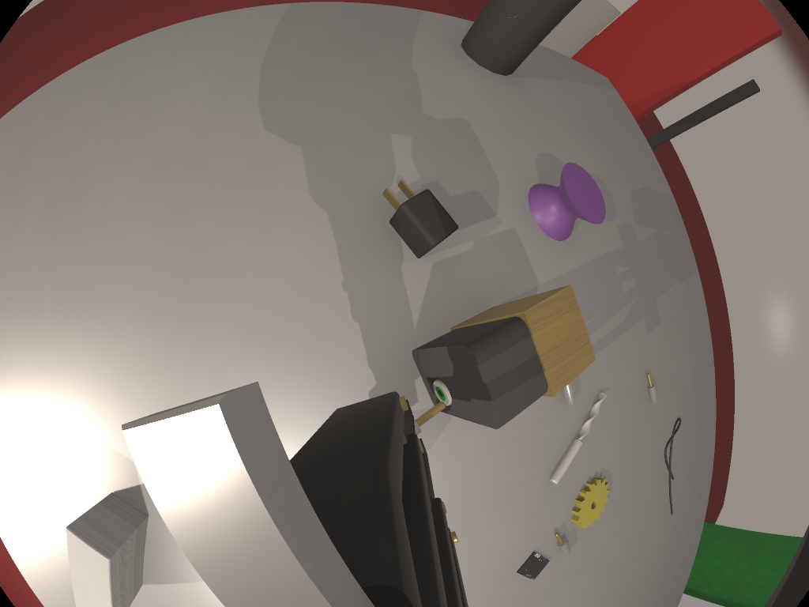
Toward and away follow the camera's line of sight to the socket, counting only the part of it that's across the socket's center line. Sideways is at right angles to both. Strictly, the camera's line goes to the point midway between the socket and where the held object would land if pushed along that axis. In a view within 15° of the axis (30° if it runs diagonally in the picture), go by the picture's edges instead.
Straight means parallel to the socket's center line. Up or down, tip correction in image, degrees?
Down 6°
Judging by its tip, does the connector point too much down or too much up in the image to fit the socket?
up
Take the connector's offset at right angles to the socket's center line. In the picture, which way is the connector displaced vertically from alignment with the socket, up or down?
Down
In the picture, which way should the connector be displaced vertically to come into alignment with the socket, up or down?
Up
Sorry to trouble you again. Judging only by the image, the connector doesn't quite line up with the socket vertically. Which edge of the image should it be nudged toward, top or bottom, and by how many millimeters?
Top, 5.5 mm
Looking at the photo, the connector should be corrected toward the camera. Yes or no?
No
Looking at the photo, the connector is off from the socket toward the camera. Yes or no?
Yes
